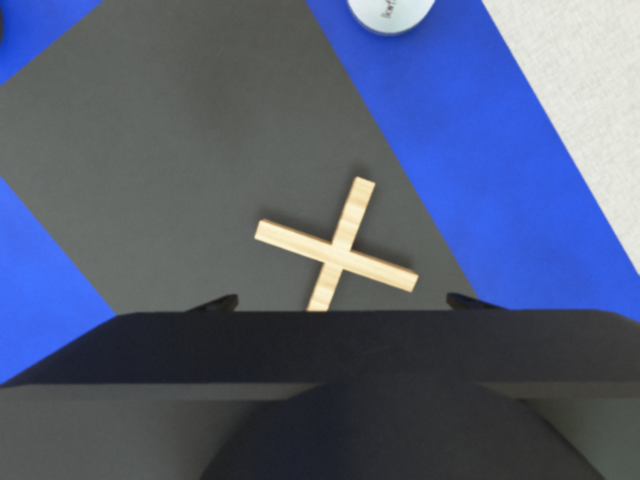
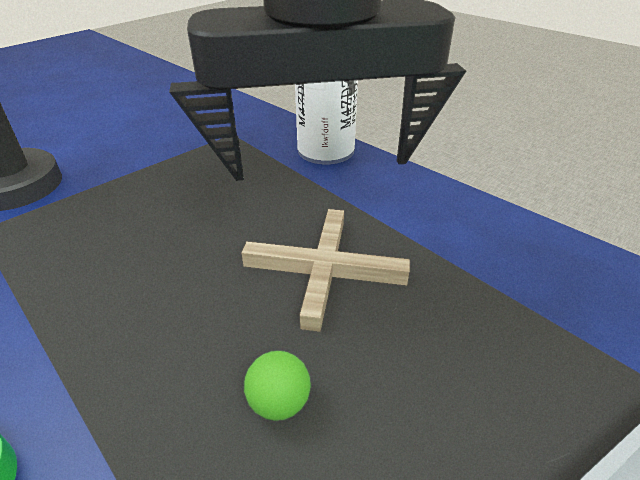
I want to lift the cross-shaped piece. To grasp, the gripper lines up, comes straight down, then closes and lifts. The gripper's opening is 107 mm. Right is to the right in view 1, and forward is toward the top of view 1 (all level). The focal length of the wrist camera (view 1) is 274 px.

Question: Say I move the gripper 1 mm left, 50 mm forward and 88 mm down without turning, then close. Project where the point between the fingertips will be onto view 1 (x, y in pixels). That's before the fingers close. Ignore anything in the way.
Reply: (333, 196)

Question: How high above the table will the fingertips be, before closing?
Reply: 8 mm

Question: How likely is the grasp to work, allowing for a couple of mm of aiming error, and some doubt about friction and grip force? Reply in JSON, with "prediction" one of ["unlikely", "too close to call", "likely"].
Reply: {"prediction": "likely"}

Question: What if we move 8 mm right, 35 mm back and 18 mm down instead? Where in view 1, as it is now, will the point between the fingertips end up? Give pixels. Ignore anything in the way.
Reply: (352, 342)

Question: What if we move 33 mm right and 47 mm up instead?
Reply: (449, 352)

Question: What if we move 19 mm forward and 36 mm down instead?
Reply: (338, 247)

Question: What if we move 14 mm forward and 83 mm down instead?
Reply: (334, 242)

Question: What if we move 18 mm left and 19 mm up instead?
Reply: (304, 314)

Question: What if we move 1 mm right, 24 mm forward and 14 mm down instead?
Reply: (341, 247)

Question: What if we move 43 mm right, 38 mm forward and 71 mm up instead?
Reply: (553, 264)
